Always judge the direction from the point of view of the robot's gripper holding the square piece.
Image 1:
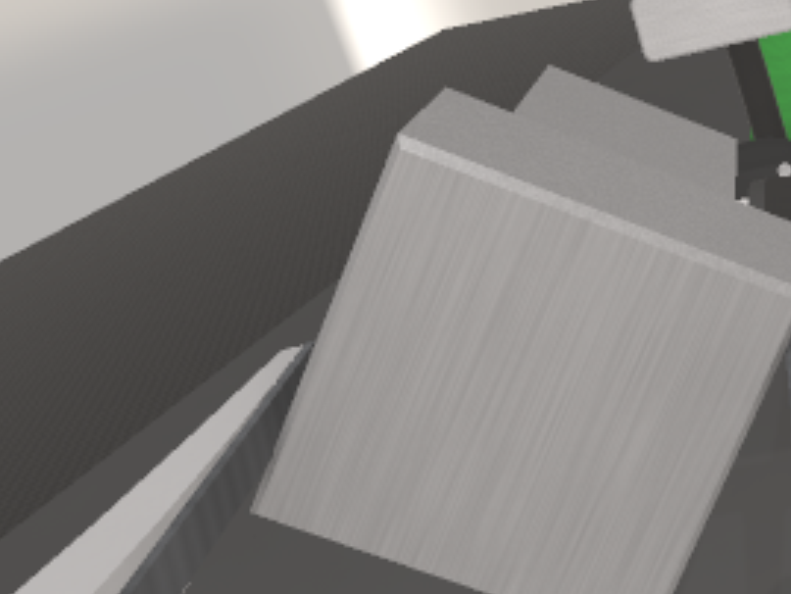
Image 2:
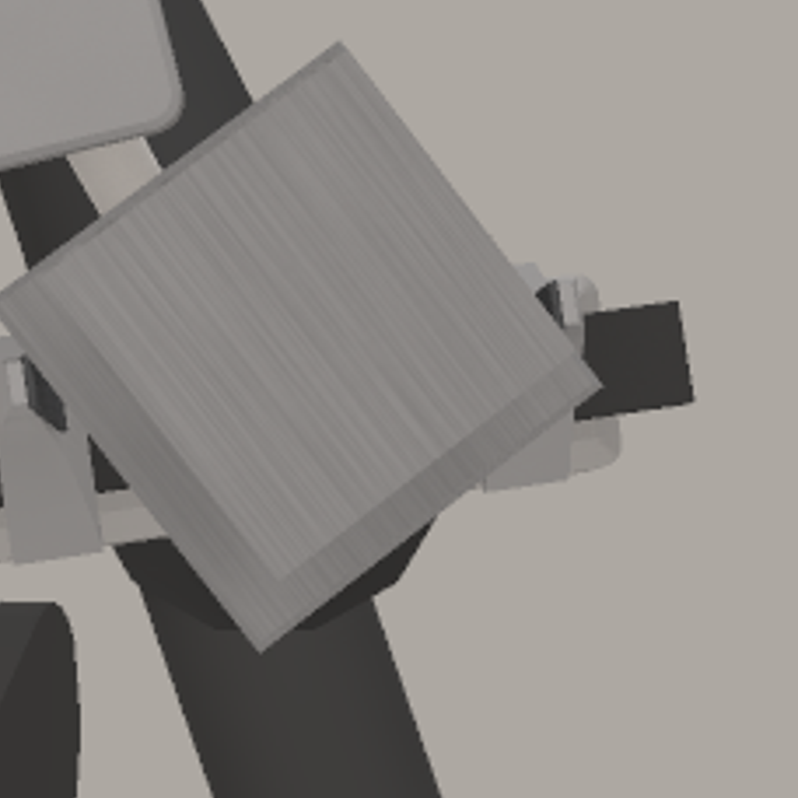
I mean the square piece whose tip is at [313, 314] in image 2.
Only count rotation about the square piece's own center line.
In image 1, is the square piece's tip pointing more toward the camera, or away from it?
Away
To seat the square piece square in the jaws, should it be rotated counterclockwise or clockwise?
Counterclockwise
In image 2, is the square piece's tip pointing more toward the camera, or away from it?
Toward
